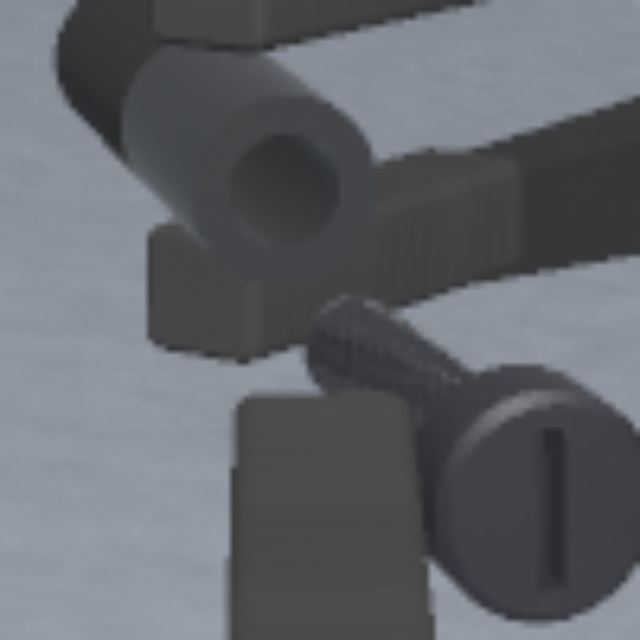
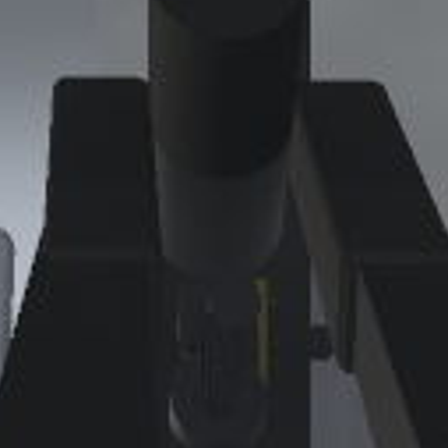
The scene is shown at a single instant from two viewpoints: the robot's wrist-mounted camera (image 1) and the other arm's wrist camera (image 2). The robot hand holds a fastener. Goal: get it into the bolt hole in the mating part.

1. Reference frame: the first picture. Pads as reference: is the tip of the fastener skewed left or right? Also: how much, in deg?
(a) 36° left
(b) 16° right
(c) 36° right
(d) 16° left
d
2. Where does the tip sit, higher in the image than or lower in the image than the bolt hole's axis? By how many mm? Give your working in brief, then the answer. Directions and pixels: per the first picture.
Tip at (351, 345), bolt hole at (284, 190)
Gap along the axis ≈ 22.2 mm
Pushed straight in, it lands at (235, 230)
Its miss has a component of 37.2 px down in the image
Scale that way ≈ 18.36 px/mm
Offset = 37.2 / 18.36 = 2.0 mm
Answer: 2.0 mm lower
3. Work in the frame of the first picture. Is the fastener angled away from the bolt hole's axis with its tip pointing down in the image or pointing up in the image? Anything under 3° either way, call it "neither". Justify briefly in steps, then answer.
Tip at (351, 345)
20 mm back along its center line: (489, 458)
If it were straight, that would be at (484, 477)
The difference has a component of 18.2 px up in the image
At about 23.27 px/mm, that's 18.2 / 23.27 = 0.8 mm
Its back end leans asin(0.8 / 20) = 2° that way, so its tip points down in the image
Answer: neither
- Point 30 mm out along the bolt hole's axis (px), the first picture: (457, 345)
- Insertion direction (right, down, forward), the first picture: [-0.25, -0.09, 0.96]
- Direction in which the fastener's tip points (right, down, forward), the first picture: [-0.26, -0.06, 0.96]
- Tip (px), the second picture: (234, 299)
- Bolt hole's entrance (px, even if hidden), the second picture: (216, 217)
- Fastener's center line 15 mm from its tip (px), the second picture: (223, 364)
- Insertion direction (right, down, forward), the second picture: [-0.03, -0.62, -0.78]
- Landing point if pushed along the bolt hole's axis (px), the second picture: (241, 186)
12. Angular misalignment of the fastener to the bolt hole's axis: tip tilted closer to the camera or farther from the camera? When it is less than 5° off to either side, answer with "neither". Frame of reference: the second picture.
neither
